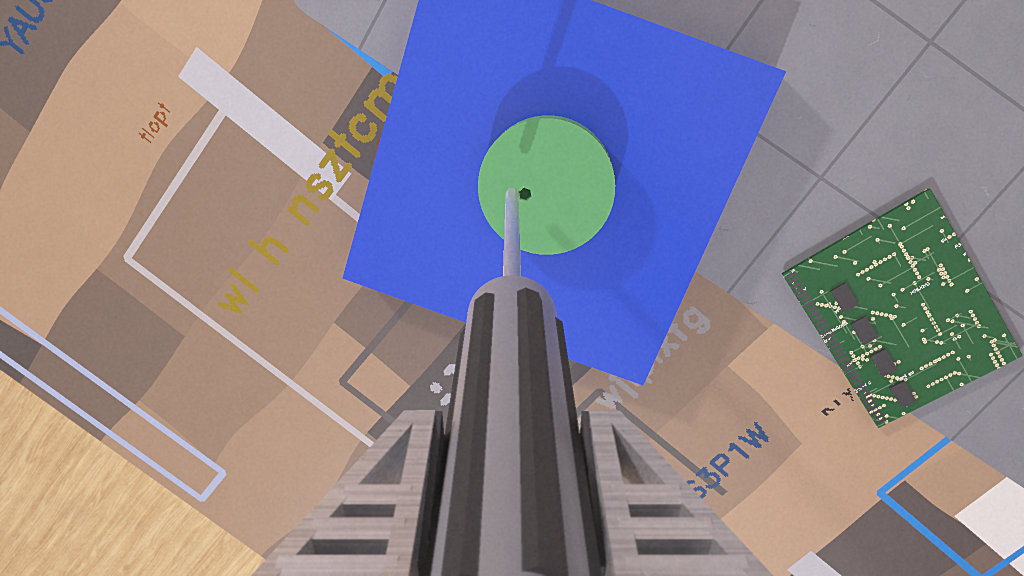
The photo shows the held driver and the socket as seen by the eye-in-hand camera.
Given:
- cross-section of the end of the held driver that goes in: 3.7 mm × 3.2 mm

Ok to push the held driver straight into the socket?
No. Tilt the held driver's back end 5° to the left and 4° toward the top of the picture, pivoting on its tip. Twist it 19° clockwise, as seen from its back end. Move the held driver 3 mm to the right and 2 mm toward the bottom of the picture. Then slide it straight in.
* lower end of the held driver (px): (512, 193)
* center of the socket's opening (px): (525, 194)
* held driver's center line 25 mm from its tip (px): (512, 218)
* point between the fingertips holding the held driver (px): (512, 429)
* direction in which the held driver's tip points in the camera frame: [0.00, -0.38, 0.92]
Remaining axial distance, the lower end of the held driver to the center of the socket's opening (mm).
Can't tell exactly from nearly end-on: roughly 0 to 11 mm. A side view would settle it.
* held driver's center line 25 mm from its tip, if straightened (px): (502, 211)
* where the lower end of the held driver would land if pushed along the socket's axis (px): (514, 188)
